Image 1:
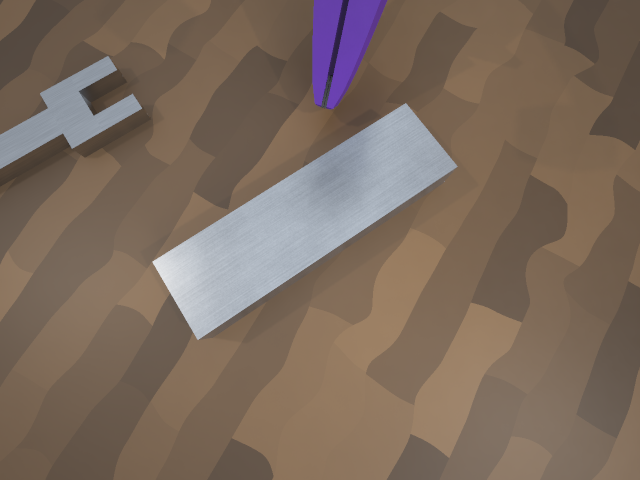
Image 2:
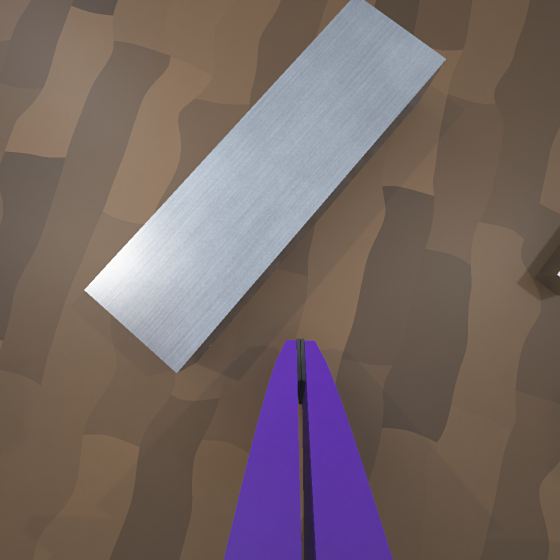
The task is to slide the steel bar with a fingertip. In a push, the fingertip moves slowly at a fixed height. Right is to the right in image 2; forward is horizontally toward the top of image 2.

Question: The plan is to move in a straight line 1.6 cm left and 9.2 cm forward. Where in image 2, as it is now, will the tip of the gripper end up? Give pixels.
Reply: (258, 125)

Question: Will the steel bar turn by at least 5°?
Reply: Yes.

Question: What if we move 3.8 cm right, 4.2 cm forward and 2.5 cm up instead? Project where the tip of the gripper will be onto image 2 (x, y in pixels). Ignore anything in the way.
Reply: (423, 225)

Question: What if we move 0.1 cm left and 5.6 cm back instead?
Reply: (296, 510)
